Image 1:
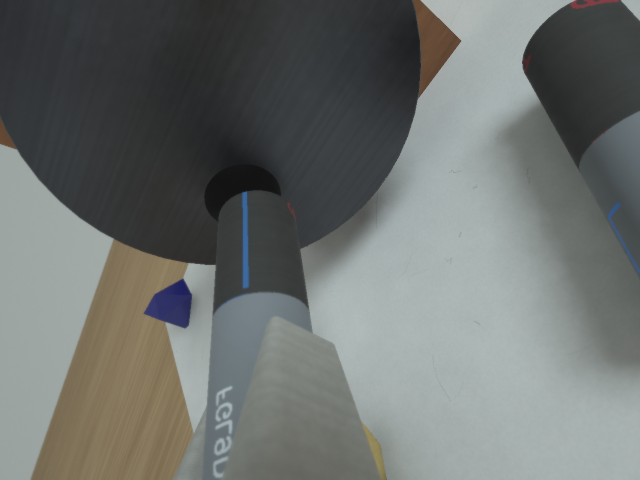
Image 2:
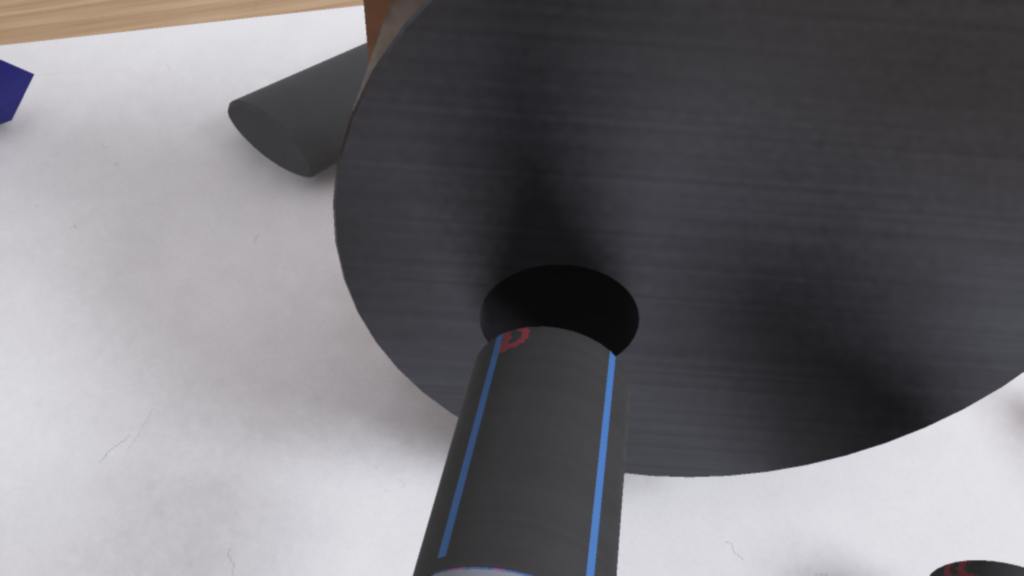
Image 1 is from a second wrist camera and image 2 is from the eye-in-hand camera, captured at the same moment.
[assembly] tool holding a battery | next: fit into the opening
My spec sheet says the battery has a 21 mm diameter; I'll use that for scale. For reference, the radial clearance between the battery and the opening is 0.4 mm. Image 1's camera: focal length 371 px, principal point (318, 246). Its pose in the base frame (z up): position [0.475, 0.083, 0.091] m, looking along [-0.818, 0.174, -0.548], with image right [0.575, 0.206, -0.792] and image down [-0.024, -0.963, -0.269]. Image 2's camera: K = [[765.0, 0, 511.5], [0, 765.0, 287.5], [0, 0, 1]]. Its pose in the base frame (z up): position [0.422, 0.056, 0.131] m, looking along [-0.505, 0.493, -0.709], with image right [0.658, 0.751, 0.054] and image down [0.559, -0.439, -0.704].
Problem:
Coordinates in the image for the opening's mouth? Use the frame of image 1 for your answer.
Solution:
(243, 198)
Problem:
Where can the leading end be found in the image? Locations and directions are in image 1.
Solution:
(257, 219)
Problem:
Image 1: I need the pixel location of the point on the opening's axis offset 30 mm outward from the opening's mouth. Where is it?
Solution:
(260, 270)
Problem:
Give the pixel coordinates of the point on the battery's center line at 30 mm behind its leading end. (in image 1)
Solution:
(261, 309)
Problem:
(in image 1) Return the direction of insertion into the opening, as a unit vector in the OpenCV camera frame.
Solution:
[-0.27, -0.65, 0.71]
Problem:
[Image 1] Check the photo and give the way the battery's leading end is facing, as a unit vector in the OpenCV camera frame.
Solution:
[-0.14, -0.72, 0.68]
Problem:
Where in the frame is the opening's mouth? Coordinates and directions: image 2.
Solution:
(558, 322)
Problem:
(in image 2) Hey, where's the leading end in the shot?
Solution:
(550, 382)
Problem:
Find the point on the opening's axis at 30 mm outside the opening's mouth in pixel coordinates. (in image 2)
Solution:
(558, 525)
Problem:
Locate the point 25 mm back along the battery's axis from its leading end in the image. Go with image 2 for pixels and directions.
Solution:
(520, 552)
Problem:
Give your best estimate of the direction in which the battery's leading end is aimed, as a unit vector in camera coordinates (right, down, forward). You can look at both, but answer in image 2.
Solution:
[0.17, -0.64, 0.75]
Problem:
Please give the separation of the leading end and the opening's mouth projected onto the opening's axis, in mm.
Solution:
7.7 mm
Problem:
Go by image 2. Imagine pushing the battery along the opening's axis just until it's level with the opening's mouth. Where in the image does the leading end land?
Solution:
(551, 338)
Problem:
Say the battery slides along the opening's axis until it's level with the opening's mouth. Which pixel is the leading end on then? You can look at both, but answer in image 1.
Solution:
(253, 204)
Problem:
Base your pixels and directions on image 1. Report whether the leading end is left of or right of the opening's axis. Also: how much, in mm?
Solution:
Right, 2.3 mm
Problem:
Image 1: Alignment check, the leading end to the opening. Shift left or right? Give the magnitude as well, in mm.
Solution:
Left, 2.3 mm
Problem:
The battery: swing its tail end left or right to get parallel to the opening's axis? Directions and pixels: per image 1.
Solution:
Right
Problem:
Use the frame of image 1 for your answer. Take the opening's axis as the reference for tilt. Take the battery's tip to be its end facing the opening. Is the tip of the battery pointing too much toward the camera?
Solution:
Yes
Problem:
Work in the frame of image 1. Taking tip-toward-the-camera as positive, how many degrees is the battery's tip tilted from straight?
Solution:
3 degrees
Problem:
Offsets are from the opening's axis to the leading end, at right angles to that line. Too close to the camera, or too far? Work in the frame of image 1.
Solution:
Too far.
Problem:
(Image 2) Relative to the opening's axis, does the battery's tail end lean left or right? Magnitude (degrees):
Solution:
Left, 7 degrees
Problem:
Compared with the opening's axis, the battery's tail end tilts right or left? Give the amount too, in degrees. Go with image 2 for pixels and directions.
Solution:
Left, 7 degrees
